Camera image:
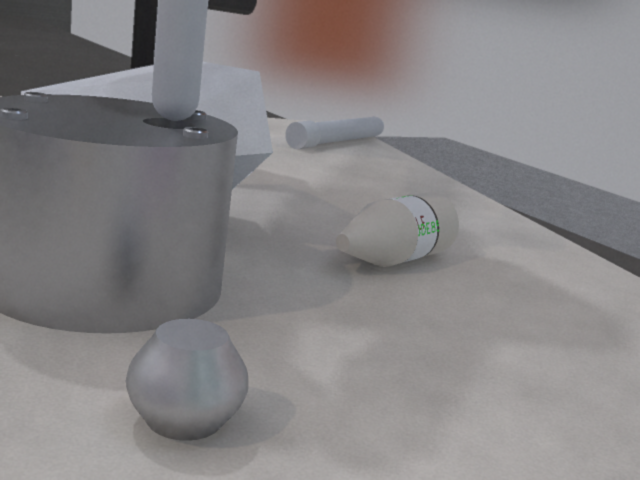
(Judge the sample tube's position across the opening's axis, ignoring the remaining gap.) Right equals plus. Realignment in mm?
-1 mm

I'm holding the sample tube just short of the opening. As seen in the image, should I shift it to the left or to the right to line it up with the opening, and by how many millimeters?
To the left, 1 mm

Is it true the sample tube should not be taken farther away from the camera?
Yes

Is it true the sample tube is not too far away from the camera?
No
